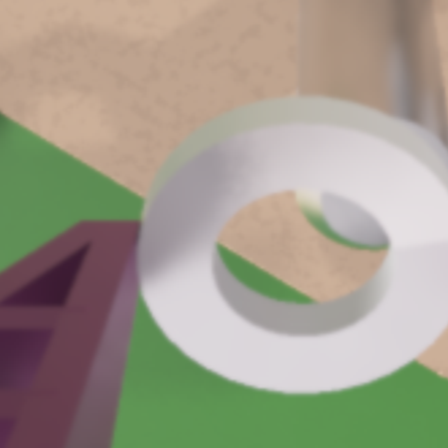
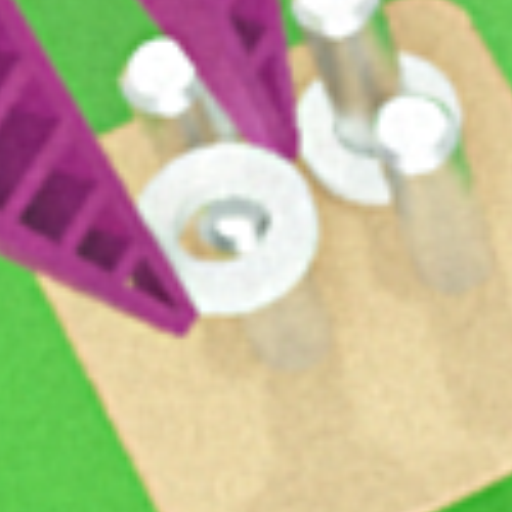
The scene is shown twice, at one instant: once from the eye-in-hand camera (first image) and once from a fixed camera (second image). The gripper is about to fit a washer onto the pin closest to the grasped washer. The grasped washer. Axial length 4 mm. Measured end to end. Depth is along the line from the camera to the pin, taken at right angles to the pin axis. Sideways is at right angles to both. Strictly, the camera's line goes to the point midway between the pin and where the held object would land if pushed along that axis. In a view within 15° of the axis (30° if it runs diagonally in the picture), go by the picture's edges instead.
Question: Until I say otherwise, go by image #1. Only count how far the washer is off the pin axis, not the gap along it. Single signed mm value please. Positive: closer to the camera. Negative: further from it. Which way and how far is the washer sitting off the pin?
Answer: -2
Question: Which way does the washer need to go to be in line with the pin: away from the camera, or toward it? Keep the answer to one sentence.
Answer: It needs to go toward the camera.
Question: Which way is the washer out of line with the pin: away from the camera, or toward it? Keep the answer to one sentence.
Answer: It is out of line away from the camera.
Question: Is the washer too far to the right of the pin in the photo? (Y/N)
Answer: N
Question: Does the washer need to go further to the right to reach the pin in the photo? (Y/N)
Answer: Y
